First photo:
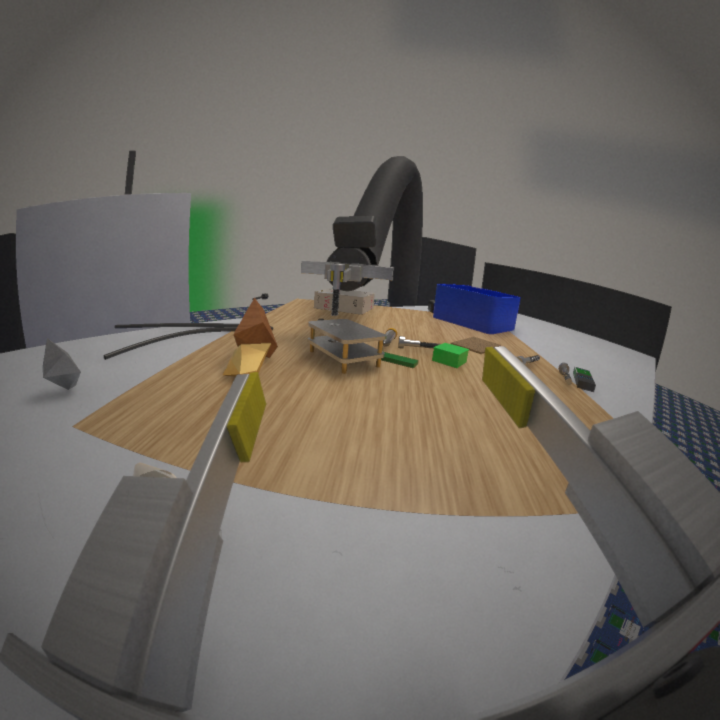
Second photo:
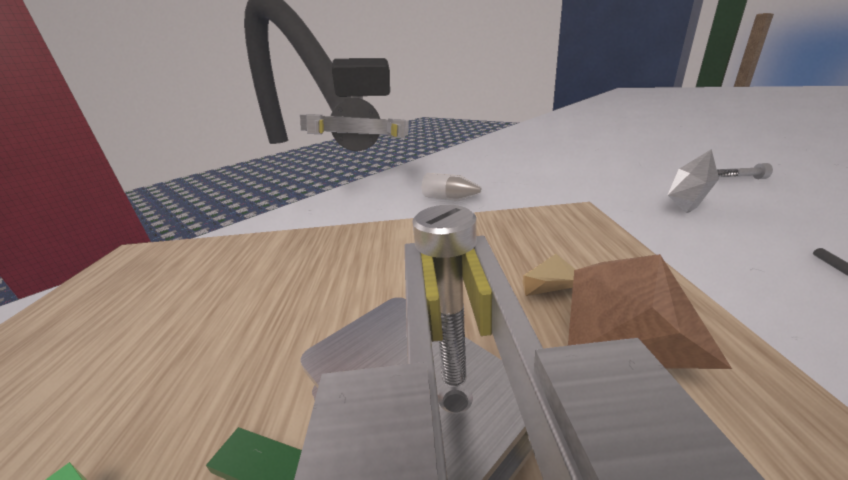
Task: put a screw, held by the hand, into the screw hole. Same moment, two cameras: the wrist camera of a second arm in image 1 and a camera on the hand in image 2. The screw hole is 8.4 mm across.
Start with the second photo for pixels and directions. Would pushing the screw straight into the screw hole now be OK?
Yes. It's lined up and straight, so slide it straight in.
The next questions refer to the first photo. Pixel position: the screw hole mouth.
(334, 324)
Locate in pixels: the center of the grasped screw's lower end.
(334, 315)
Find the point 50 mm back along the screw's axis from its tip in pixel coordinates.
(337, 269)
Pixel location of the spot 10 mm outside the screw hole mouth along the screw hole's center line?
(334, 315)
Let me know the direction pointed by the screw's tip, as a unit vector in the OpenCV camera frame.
[-0.08, 0.94, 0.33]
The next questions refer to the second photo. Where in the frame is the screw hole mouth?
(455, 397)
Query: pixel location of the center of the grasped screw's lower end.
(454, 377)
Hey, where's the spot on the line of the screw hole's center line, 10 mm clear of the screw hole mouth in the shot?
(453, 376)
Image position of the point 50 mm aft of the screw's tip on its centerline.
(445, 236)
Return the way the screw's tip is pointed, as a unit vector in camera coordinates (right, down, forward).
[0.08, 0.88, 0.47]
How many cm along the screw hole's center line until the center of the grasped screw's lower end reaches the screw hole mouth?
1.00 cm
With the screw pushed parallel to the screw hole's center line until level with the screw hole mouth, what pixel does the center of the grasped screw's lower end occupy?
(455, 398)
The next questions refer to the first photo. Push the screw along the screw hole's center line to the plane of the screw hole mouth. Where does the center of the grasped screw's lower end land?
(334, 324)
